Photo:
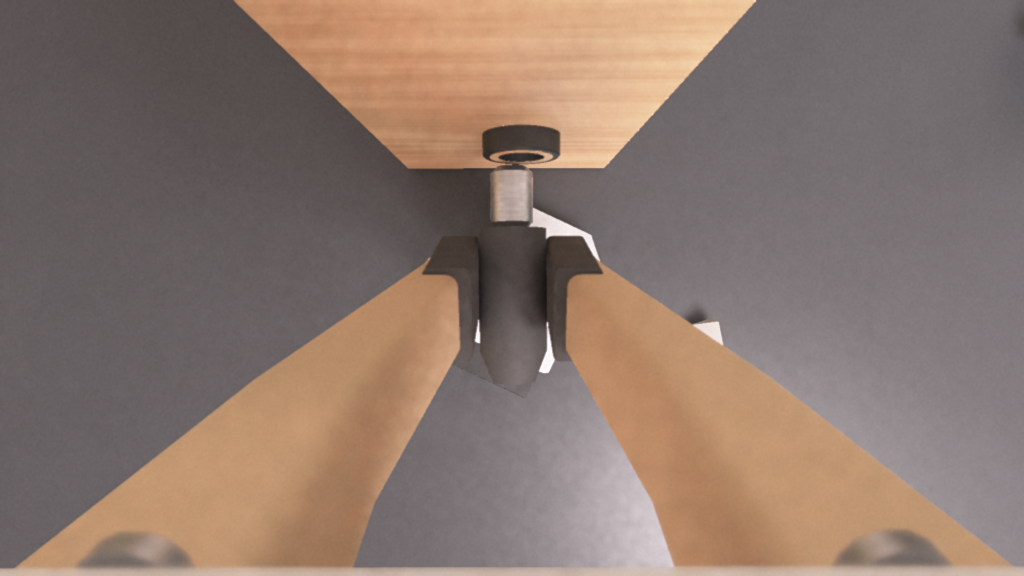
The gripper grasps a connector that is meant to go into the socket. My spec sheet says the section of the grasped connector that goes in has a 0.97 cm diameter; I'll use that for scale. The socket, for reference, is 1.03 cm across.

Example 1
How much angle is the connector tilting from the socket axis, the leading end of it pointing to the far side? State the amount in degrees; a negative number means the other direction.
0
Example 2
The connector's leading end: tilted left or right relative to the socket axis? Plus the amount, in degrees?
1 degree left
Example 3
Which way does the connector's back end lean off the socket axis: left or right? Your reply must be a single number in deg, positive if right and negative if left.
1
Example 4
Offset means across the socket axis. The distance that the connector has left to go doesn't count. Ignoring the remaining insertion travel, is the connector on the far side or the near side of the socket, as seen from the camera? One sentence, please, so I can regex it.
It is on the far side.
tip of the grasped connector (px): (511, 167)
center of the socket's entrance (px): (521, 157)
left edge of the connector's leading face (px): (496, 167)
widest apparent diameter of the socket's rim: 46 px
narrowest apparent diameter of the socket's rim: 10 px
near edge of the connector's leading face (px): (511, 164)
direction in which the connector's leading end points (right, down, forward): [-0.01, -1.00, -0.04]
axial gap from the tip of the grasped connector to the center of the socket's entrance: 1.5 mm
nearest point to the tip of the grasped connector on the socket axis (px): (521, 163)
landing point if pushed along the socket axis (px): (511, 160)
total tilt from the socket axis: 1 degree
